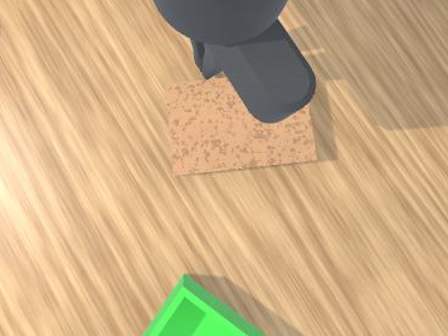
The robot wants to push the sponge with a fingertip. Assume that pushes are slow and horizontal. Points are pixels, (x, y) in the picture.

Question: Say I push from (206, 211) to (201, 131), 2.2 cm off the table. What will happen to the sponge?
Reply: It slides, and turns clockwise by about 30° (seen from above).
